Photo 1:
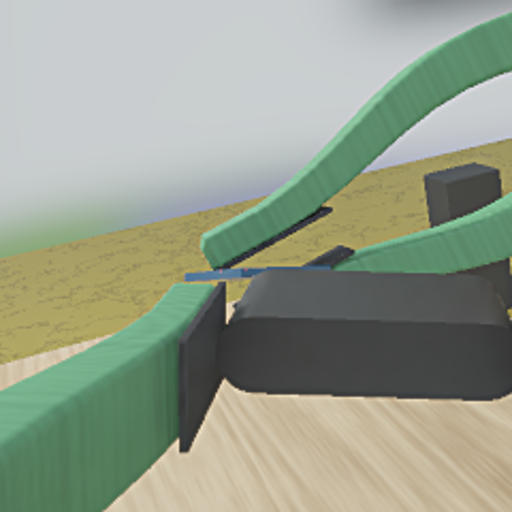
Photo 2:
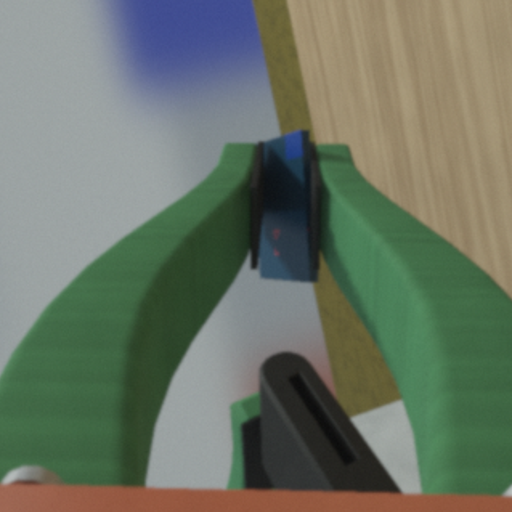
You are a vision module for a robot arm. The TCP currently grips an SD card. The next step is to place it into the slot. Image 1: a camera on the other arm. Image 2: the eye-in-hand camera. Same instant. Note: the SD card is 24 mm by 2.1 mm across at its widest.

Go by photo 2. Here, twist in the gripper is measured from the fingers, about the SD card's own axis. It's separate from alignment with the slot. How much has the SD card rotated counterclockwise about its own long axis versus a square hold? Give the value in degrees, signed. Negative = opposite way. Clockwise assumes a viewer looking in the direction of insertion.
28
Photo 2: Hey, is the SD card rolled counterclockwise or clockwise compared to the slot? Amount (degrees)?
0 degrees
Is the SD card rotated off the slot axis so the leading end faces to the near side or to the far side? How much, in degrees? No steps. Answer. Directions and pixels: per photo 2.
39 degrees to the near side
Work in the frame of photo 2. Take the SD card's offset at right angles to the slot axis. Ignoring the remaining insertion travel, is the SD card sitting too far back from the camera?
Yes.
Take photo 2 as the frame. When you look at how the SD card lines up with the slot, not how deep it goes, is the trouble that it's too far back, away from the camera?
Yes
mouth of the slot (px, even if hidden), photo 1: [349, 306]
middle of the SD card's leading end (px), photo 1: [287, 271]
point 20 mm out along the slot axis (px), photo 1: [352, 281]
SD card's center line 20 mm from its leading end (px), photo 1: [248, 274]
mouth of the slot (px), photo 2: [321, 415]
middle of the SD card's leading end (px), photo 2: [287, 280]
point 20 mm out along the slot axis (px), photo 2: [322, 353]
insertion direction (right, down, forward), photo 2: [0.02, 0.87, 0.49]
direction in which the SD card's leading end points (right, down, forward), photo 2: [0.05, 0.99, -0.16]
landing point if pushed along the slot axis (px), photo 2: [288, 366]
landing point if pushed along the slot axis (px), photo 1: [274, 304]
